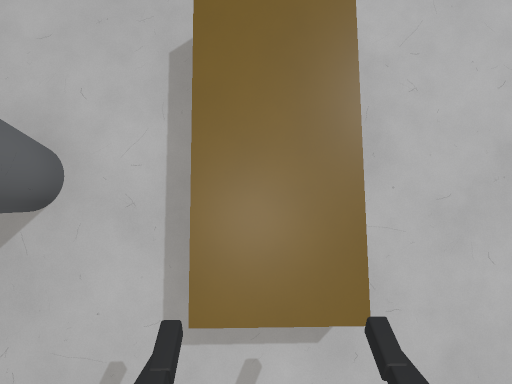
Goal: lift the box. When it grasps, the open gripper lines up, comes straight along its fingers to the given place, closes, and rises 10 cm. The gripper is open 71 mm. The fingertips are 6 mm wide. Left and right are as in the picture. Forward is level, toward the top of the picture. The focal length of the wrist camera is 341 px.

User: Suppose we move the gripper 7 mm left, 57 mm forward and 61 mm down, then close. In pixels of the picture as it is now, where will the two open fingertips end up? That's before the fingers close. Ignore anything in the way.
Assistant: (192, 197) and (313, 196)

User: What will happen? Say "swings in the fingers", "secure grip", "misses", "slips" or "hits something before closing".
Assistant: hits something before closing
